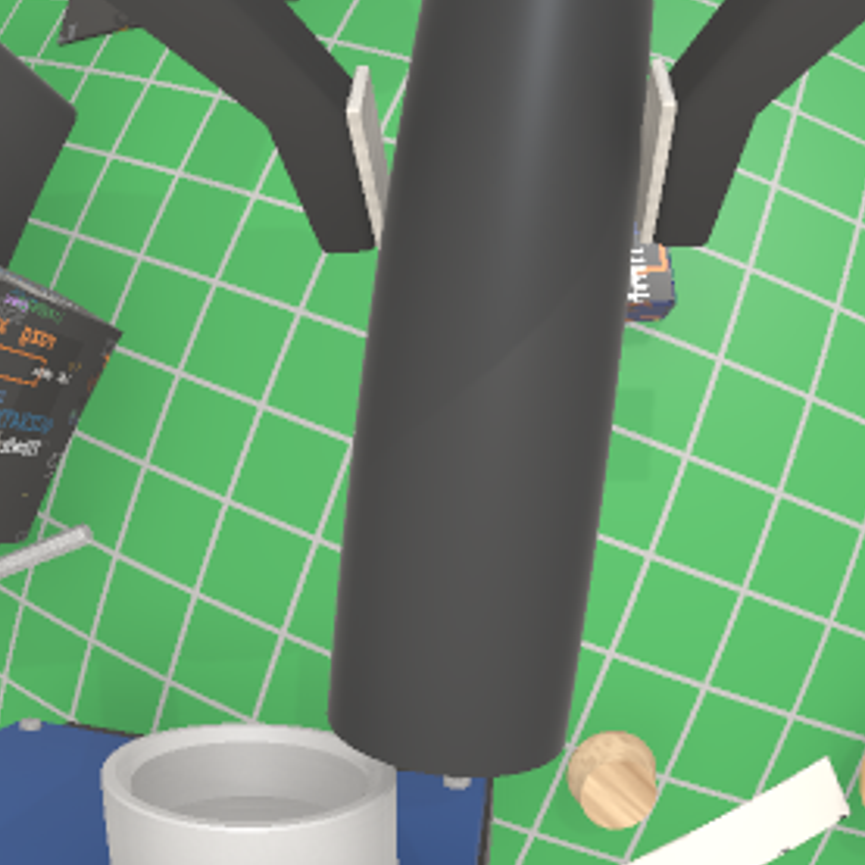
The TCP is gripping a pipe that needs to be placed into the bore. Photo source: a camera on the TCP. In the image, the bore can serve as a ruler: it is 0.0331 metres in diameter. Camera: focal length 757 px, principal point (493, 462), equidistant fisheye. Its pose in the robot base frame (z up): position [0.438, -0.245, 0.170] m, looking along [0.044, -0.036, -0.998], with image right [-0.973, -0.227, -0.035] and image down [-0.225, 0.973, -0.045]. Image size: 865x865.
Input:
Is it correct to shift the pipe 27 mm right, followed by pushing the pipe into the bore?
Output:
Not yet. That move goes the wrong way. Tilt the pipe's tail end 4° left and 6° farther from the camera, pivoting on its leading end. Move the pipe 27 mm left. Then slide it straight in.
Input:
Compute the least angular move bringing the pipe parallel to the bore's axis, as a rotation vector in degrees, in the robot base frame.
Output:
[5, 1, 6]
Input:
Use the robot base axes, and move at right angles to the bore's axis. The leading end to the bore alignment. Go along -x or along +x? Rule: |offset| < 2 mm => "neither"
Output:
+x
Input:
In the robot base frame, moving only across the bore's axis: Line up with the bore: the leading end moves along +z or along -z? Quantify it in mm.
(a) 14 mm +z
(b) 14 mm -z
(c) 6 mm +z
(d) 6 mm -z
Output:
c
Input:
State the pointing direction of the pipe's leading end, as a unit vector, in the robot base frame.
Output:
[-0.10, 0.99, -0.09]
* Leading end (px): (446, 723)
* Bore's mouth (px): (248, 766)
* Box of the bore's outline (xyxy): [130, 729, 367, 814]
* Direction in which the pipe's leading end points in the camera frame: [-0.13, 0.99, 0.05]
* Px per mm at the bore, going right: 7.2
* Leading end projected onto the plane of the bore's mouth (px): (445, 768)
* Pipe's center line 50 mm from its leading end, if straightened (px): (457, 357)
